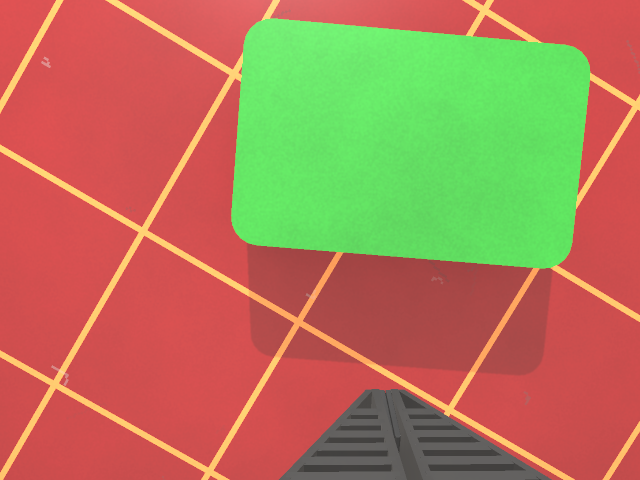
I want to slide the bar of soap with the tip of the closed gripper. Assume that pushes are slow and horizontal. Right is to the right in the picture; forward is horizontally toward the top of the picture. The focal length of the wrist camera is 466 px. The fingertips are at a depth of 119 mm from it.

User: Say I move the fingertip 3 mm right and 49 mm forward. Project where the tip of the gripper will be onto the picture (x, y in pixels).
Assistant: [398, 212]

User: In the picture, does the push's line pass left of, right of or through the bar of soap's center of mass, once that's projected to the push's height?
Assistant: Through it

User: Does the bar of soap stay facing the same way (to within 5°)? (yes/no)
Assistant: yes
